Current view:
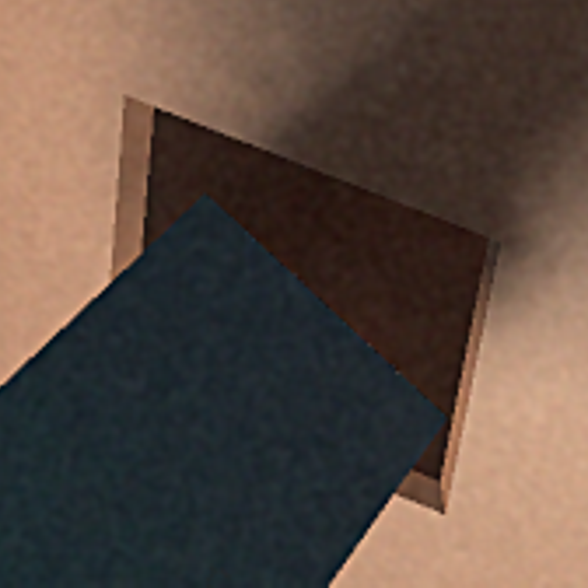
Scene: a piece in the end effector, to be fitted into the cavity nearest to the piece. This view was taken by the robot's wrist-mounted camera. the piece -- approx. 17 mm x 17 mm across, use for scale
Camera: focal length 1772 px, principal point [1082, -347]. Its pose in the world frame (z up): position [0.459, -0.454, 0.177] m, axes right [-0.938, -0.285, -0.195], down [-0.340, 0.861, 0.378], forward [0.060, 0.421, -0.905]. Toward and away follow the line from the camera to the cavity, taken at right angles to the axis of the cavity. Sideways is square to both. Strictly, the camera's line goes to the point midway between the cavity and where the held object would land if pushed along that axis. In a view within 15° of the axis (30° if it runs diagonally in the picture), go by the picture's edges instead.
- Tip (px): [239, 382]
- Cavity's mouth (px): [291, 313]
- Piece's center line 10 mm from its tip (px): [112, 527]

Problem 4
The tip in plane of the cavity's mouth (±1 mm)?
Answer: No
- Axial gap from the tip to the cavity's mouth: 5.8 mm
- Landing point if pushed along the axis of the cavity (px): [303, 305]

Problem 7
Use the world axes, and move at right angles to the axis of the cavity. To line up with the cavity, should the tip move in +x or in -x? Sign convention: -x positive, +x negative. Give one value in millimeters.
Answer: -0.7

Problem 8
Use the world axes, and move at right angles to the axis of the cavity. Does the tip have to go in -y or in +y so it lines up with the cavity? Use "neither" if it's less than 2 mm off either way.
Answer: neither

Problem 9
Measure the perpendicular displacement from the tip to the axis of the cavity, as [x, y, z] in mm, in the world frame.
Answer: [0.7, 1.0, 0.0]

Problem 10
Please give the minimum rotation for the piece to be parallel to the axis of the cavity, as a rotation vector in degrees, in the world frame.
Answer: [-5, 0, 0]

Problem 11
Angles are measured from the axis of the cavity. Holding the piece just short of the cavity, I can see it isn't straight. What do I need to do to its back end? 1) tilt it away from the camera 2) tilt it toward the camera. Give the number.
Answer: 1

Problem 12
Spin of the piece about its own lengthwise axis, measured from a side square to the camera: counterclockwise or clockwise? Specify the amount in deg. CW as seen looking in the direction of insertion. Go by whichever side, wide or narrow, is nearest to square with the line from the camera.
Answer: Clockwise, 6 degrees

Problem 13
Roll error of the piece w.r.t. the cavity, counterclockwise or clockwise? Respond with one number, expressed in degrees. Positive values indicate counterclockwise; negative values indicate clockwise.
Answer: -29

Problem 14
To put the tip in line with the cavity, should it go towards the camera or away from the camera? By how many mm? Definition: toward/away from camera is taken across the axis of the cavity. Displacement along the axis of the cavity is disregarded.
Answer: Away, 1.1 mm

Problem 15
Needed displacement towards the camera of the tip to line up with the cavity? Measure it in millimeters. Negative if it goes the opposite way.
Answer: -1.1
